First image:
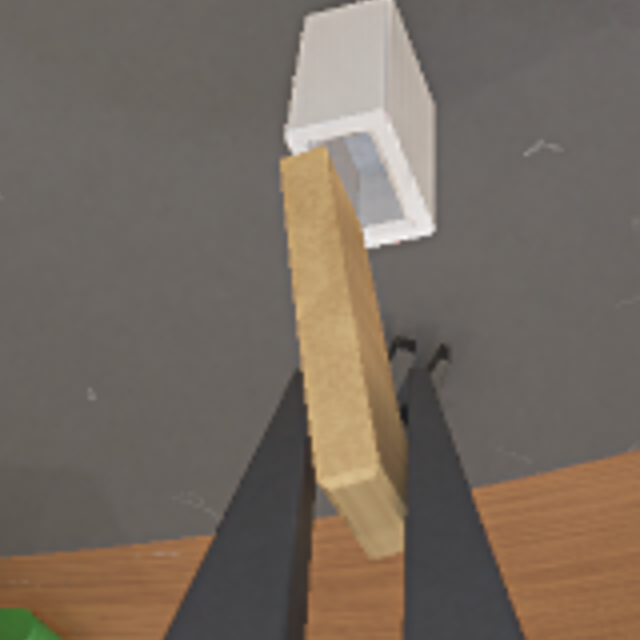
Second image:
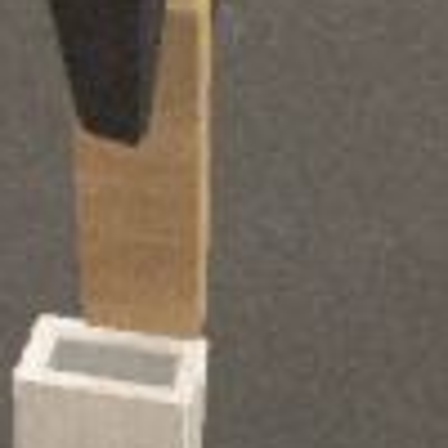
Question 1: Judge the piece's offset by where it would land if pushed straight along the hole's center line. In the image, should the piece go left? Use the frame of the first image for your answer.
No
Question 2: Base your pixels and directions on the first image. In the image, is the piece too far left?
Yes
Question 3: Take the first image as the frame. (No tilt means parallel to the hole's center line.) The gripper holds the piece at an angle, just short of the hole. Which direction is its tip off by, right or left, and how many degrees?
Left, 9 degrees
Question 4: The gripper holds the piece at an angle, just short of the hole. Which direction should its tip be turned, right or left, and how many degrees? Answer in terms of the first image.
Right, 9 degrees
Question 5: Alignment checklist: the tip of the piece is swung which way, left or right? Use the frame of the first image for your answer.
left
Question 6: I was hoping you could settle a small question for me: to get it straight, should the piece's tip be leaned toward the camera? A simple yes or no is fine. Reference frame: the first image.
Yes
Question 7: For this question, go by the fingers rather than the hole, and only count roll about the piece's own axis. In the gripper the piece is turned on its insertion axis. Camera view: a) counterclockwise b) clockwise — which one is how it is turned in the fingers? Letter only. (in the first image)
a
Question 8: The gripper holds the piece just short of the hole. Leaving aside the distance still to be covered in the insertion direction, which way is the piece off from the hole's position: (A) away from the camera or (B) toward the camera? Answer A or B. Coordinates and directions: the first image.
B
